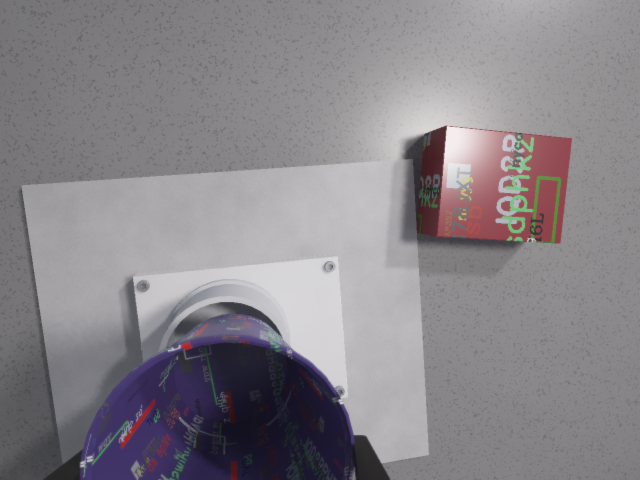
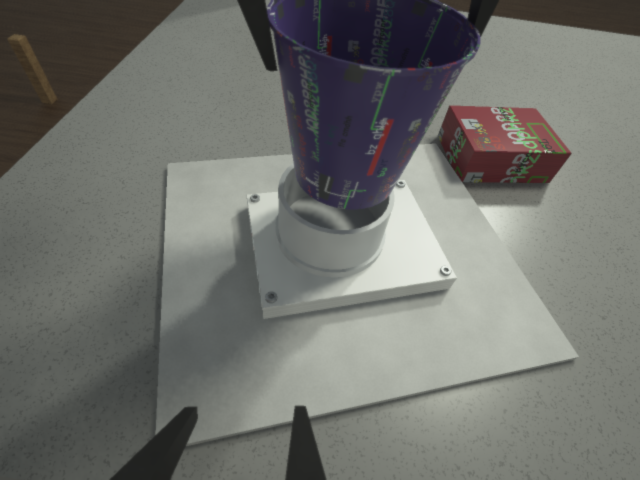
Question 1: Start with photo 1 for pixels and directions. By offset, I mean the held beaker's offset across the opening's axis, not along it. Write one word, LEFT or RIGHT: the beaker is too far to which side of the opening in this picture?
RIGHT
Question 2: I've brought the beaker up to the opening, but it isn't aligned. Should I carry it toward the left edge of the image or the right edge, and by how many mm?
The left edge, 3.2 mm
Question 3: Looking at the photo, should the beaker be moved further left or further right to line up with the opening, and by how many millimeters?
Further left, 3.2 mm
